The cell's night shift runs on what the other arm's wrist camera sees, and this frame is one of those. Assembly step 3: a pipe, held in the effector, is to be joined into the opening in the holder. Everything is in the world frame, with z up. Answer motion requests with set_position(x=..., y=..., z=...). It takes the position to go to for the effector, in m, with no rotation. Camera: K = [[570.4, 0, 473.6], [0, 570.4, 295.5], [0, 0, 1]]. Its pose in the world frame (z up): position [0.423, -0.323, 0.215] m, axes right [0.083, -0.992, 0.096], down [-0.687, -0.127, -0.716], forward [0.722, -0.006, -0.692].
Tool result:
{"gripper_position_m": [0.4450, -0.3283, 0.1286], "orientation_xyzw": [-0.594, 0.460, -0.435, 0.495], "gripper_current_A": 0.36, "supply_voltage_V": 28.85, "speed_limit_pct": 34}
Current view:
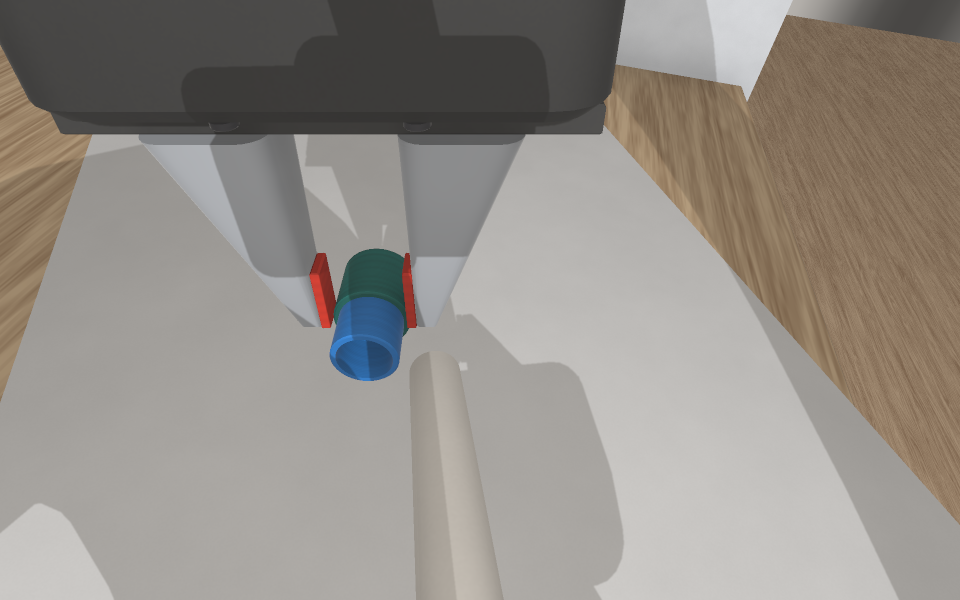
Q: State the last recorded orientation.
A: [-0.594, 0.460, -0.435, 0.495]
